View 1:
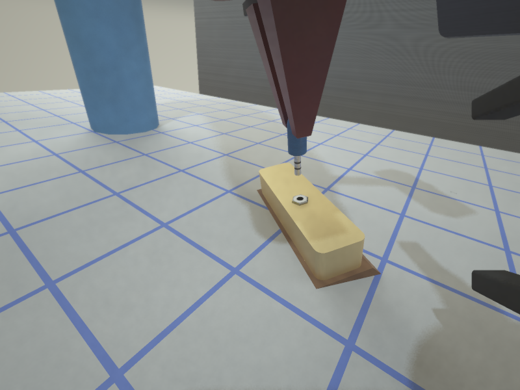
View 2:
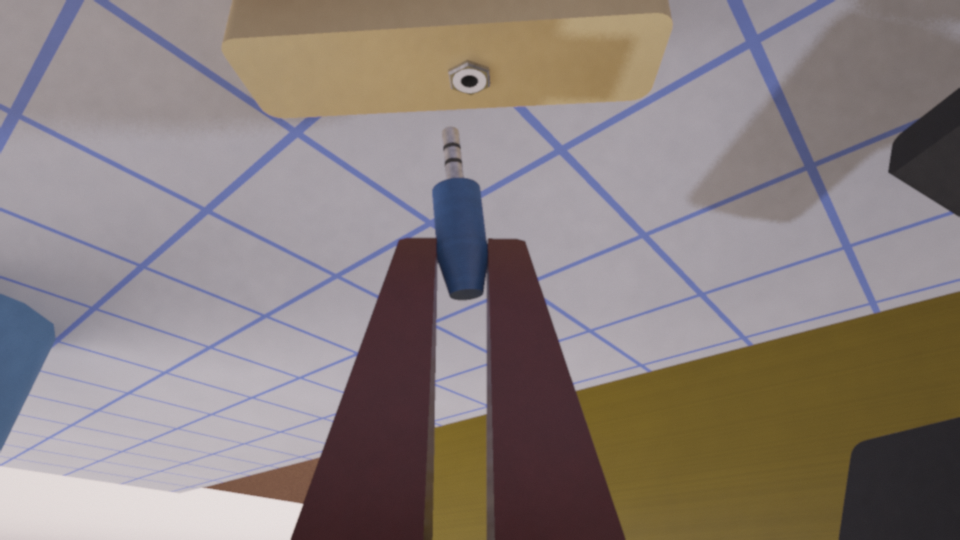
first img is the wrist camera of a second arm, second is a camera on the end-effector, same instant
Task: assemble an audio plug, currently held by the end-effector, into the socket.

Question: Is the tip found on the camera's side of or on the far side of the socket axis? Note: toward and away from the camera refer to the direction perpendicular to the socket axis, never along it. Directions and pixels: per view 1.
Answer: far side
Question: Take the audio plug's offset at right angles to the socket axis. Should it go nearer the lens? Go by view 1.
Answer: Yes
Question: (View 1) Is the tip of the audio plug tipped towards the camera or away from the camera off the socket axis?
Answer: away
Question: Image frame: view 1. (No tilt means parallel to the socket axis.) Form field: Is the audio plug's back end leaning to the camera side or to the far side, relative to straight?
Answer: The back end leans 5° to the camera side.
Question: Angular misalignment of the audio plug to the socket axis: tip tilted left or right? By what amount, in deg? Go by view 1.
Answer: left, 2°
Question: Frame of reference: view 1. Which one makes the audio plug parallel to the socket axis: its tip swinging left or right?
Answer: right
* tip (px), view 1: (297, 174)
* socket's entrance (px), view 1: (300, 198)
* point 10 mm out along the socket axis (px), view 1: (299, 183)
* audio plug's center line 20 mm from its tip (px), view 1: (297, 140)
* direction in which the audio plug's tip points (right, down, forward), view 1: [0.11, 0.78, 0.62]
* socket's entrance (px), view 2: (469, 81)
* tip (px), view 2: (450, 130)
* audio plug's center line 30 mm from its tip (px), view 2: (463, 267)
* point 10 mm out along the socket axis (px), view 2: (469, 120)
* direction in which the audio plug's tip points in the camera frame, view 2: [-0.10, -0.92, 0.37]
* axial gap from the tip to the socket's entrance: 13.1 mm
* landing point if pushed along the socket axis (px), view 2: (451, 78)
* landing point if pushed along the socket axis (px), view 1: (298, 194)
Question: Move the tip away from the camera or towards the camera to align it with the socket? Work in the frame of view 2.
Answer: away
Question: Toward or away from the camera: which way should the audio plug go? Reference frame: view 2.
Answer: Away from the camera
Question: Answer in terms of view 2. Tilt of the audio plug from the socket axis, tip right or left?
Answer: left
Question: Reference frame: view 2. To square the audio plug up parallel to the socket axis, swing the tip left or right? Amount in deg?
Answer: right, 6°
